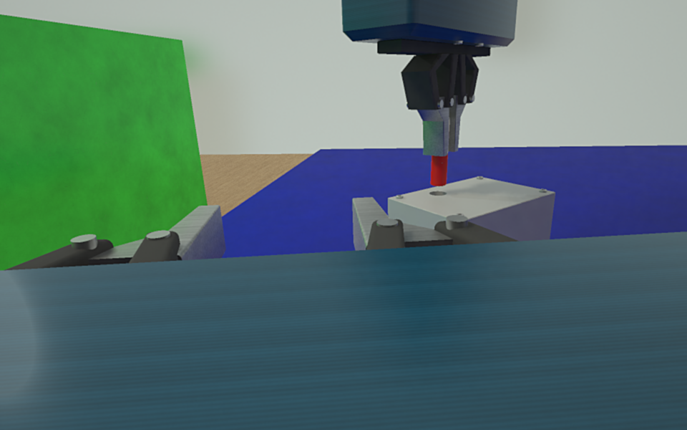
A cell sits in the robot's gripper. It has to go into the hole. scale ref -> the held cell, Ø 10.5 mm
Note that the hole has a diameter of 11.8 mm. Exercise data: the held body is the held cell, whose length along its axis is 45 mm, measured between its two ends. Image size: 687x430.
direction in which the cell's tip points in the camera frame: [0.04, 0.92, 0.38]
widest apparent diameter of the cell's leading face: 15 px
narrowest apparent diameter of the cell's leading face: 5 px
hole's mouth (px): (437, 193)
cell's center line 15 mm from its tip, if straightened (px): (439, 162)

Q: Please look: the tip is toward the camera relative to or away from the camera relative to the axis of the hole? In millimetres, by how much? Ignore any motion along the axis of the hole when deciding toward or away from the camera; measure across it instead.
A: Hard to tell from this view: somewhere between 10.0 mm toward and 2.0 mm away. A closer look or another angle would help.
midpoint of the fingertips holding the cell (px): (441, 152)
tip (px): (438, 184)
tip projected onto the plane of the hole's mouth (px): (438, 194)
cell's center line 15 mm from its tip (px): (439, 162)
